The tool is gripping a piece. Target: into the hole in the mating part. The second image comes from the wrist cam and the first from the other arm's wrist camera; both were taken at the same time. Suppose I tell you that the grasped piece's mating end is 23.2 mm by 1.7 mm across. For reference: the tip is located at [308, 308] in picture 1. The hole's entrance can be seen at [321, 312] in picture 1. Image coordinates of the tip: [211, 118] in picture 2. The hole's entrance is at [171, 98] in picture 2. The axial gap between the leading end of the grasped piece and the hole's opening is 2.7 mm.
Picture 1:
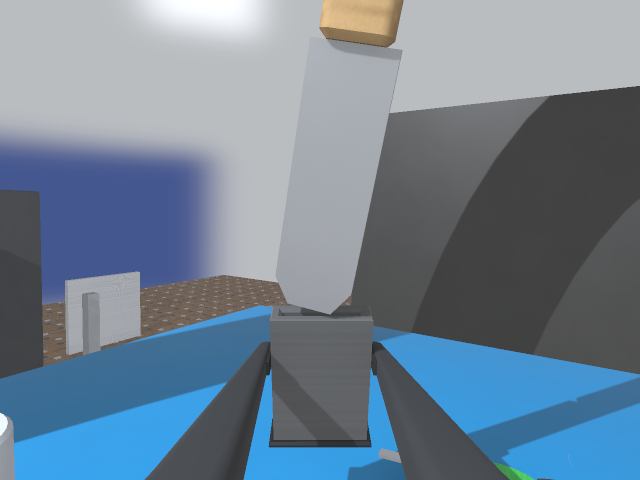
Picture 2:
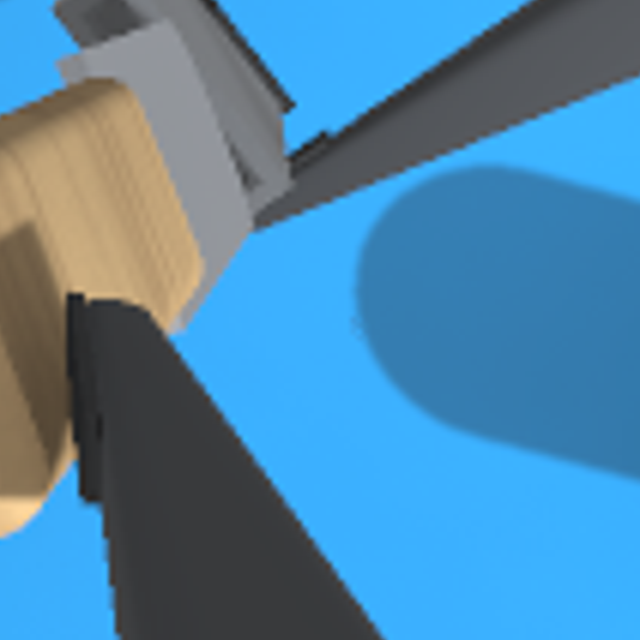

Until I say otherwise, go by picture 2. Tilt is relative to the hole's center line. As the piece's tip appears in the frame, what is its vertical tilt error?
Tip tilted down

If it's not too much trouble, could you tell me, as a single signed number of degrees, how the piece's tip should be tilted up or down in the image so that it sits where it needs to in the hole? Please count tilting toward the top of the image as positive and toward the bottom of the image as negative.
+7°

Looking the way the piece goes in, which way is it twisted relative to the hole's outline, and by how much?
Clockwise, 14°

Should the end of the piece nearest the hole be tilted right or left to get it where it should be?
left

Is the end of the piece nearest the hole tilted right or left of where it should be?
right

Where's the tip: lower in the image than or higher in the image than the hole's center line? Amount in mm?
lower, 1.5 mm

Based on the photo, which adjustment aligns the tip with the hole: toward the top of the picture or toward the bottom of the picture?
up
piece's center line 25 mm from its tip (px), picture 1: [322, 229]
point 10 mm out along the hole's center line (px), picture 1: [321, 282]
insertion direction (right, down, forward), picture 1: [-0.01, 0.95, 0.31]
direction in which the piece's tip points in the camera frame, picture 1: [-0.17, 0.94, 0.30]
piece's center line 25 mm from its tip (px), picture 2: [186, 138]
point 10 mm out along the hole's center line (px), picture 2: [169, 117]
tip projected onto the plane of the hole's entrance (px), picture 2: [211, 113]
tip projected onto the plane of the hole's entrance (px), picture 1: [308, 316]

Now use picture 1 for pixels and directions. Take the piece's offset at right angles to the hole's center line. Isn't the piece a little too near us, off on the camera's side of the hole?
Yes

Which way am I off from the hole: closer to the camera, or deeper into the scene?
Closer to the camera.
